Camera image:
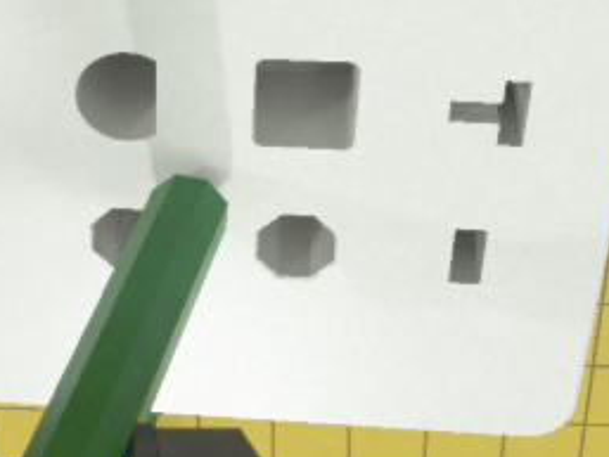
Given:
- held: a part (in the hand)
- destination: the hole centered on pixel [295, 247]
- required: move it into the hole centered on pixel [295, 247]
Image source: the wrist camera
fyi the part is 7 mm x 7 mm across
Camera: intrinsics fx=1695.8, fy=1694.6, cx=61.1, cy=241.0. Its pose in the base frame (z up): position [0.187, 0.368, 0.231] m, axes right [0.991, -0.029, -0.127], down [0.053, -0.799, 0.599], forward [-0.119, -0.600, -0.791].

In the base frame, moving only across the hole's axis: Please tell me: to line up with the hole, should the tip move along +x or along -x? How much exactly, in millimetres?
10 mm +x
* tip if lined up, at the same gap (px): (295, 263)
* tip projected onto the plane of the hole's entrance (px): (192, 191)
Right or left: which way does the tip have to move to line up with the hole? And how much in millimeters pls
10 mm right
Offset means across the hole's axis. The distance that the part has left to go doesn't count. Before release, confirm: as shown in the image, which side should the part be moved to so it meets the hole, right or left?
Right
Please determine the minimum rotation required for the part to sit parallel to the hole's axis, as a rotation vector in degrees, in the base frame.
[1, 10, 0]
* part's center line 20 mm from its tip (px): (130, 339)
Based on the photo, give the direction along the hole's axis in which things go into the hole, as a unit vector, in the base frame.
[0.00, 0.00, -1.00]
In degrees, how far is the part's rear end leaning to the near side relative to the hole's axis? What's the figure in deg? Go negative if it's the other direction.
1
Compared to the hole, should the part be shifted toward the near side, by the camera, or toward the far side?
Toward the far side, 6 mm.
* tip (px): (190, 206)
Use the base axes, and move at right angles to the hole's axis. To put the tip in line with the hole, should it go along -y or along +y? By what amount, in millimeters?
6 mm -y
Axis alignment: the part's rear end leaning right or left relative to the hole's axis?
left
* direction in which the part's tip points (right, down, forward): [0.30, -0.56, 0.77]
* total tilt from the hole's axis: 10°
